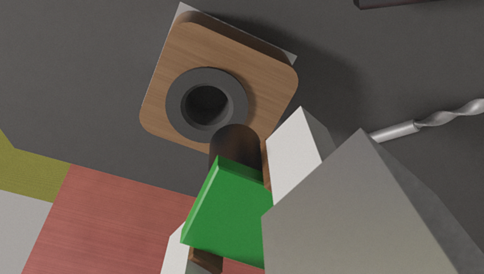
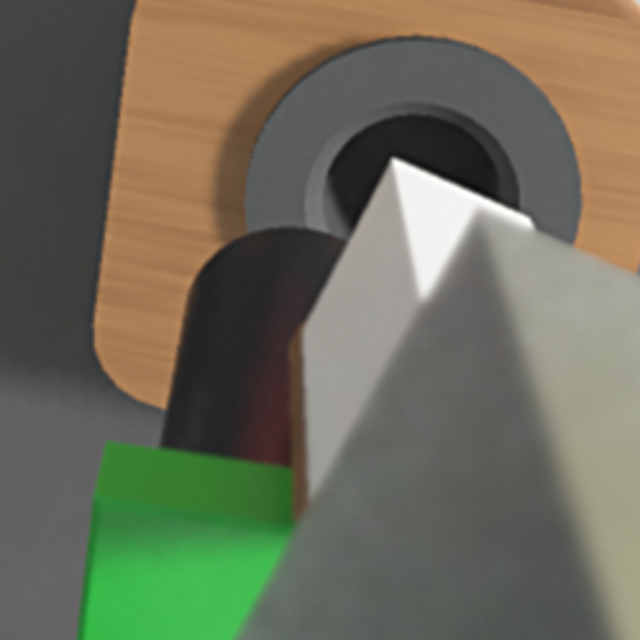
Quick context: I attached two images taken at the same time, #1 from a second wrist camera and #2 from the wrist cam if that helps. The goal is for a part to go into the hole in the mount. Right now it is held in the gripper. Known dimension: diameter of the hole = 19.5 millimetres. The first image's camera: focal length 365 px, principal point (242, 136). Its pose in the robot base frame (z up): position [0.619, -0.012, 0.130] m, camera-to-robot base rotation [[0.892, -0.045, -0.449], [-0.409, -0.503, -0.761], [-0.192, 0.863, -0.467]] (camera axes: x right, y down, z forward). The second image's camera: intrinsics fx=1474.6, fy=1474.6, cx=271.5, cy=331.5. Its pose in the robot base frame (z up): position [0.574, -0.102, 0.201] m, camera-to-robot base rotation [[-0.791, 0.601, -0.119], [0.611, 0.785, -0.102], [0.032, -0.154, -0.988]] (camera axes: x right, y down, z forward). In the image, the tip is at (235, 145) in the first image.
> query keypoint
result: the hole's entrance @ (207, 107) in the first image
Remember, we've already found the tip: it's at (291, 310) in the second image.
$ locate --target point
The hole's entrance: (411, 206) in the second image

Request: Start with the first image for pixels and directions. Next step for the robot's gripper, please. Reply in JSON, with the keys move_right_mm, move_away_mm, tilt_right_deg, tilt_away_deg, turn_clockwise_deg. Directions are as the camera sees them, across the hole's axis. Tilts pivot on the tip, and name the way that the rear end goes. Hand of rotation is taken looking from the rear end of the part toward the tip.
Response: {"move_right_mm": -11.0, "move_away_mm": -2.7, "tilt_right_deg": 0, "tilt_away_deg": 6, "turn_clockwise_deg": 0}
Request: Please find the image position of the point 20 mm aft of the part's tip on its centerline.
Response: (237, 171)
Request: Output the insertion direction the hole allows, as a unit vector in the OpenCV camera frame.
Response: [-0.06, -0.50, 0.86]
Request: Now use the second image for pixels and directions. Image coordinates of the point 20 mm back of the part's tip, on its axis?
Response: (283, 437)
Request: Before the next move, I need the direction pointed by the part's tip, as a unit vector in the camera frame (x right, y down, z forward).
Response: [0.04, -0.52, 0.85]
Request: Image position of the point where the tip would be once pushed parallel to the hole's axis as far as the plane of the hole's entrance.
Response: (306, 206)
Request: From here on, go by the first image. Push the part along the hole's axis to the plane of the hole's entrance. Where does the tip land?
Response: (232, 113)
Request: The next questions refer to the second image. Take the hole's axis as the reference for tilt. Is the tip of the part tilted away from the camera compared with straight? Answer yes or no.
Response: no
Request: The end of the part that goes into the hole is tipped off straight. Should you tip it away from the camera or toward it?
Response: away
